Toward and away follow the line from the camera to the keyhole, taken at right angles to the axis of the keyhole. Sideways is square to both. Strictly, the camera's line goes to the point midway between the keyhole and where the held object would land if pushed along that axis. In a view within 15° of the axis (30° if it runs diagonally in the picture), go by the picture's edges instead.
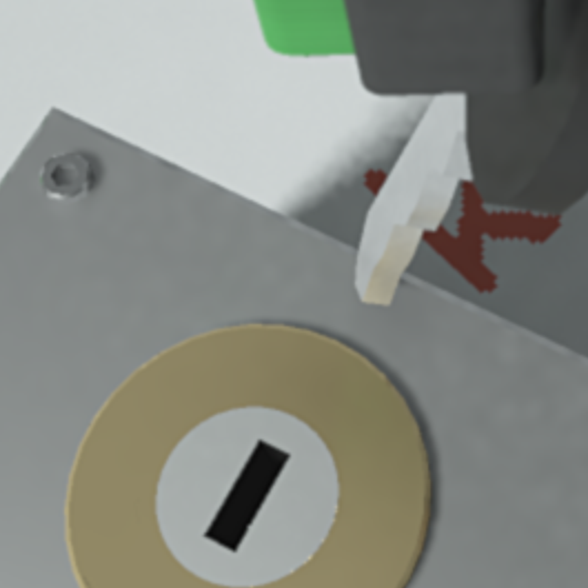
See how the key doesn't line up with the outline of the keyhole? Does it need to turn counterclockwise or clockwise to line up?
clockwise
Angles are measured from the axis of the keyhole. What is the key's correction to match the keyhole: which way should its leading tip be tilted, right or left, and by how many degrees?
Right, 18 degrees
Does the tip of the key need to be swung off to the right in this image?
Yes.
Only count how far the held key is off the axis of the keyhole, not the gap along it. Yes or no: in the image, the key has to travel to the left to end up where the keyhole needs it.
Yes
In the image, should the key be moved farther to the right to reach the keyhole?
No
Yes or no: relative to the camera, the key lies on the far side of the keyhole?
Yes
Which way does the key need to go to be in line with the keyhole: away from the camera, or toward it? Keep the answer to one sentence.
It needs to go toward the camera.
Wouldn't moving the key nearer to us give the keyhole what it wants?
Yes
